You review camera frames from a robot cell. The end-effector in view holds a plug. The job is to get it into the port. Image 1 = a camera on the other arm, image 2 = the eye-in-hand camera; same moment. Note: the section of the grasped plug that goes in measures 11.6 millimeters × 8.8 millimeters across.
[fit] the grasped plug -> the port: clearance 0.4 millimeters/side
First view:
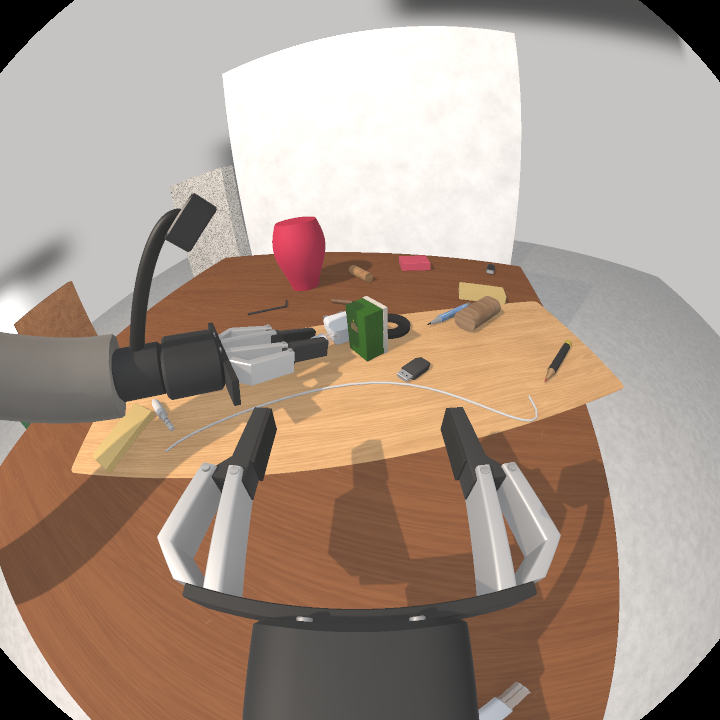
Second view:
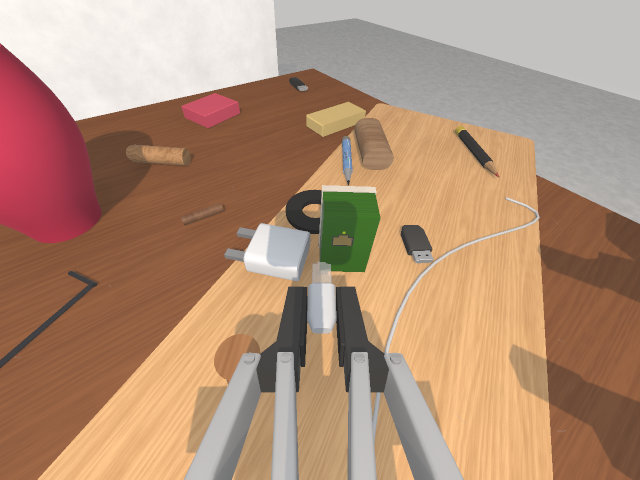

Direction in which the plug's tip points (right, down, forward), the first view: [0.81, -0.44, 0.38]
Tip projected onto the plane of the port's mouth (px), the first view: [347, 328]

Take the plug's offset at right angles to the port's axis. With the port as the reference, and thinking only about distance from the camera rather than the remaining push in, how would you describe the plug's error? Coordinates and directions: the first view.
Further from the camera than the target

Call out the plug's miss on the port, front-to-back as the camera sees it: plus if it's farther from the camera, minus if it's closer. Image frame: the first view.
+15.4 mm
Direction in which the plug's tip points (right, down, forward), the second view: [0.00, -0.78, 0.63]
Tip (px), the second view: [321, 266]
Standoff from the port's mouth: 14.7 mm
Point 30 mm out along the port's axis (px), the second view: [345, 280]
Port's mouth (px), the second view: [342, 241]
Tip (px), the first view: [336, 333]
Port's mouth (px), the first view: [354, 327]
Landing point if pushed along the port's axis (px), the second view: [321, 248]
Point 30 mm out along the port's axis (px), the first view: [330, 338]
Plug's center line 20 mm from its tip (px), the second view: [321, 294]
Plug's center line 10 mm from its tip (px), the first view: [329, 337]

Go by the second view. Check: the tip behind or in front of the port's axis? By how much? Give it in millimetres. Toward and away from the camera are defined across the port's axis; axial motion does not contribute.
6.4 mm behind

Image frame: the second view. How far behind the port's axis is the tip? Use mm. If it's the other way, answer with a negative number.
6.4
